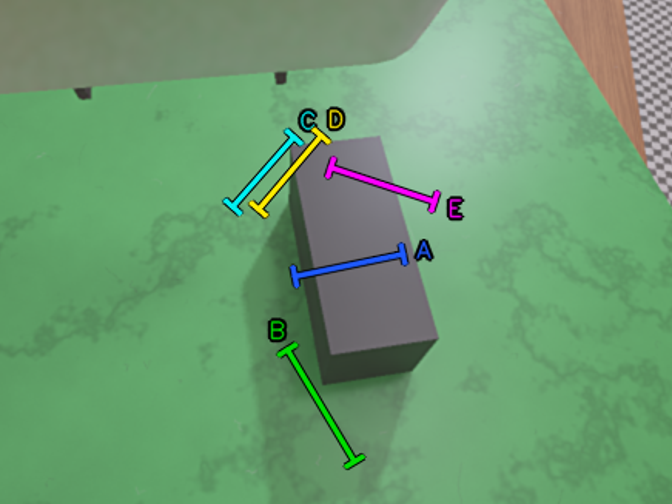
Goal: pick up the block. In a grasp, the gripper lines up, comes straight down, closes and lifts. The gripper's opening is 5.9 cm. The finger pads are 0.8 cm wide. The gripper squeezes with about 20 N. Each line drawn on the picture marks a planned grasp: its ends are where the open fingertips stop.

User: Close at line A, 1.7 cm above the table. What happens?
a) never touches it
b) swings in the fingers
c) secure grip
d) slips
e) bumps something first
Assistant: c
